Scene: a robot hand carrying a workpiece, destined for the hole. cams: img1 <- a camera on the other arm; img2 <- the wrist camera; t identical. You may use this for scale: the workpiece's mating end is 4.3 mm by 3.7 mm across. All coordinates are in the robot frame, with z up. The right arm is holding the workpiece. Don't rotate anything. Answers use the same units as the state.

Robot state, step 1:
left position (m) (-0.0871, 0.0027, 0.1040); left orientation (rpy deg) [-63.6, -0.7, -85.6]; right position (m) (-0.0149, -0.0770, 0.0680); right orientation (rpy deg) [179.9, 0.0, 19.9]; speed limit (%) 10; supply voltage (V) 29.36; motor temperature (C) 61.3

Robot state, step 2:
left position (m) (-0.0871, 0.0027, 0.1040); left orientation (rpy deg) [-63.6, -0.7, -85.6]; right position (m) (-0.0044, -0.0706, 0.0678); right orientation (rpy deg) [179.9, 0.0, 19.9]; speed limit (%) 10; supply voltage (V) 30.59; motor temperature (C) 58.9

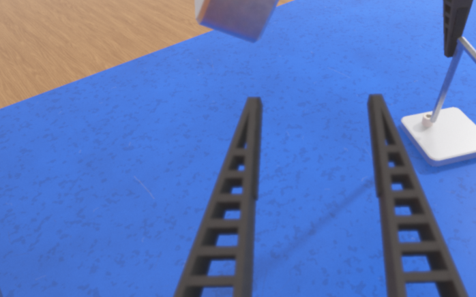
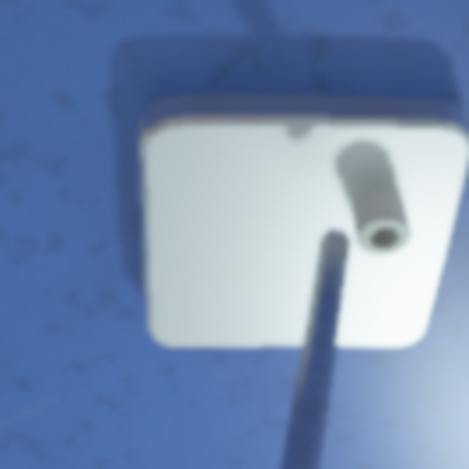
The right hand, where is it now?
(-0.0044, -0.0706, 0.0678)

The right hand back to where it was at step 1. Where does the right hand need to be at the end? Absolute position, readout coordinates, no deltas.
(-0.0149, -0.0770, 0.0680)

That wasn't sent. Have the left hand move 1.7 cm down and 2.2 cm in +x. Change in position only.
(0.0220, 0.0000, -0.0170)
